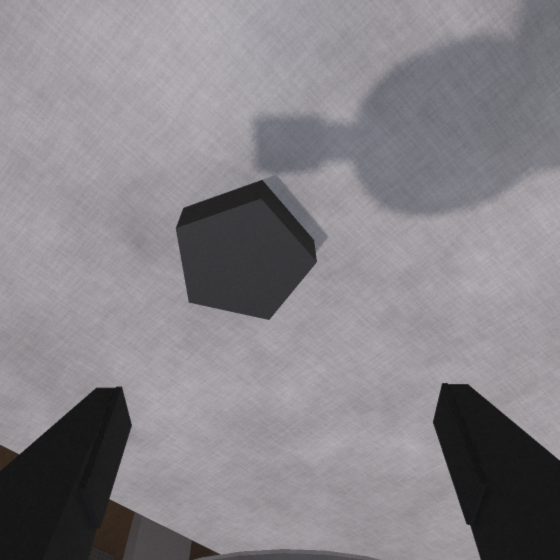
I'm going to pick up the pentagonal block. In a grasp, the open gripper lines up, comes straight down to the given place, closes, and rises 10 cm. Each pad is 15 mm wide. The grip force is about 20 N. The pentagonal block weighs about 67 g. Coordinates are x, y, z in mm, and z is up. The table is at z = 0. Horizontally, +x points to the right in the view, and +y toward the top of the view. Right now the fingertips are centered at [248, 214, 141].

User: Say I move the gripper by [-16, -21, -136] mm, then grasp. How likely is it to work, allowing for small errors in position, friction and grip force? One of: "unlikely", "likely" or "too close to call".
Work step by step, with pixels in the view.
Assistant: Open fingertips: [170, 232] and [329, 231]
Their height above the table: 5 mm
Way in: clear.
The fingers overlap it by 18 mm from their tips.
Width at the pads: 66 mm
Once gripped, the pads press on it about 20° from head-on.
Weight: about 67 g
Center of mass: [243, 253], 9 mm horizontally from the middle of where it's gripped
The pads can hold that.
Answer: likely
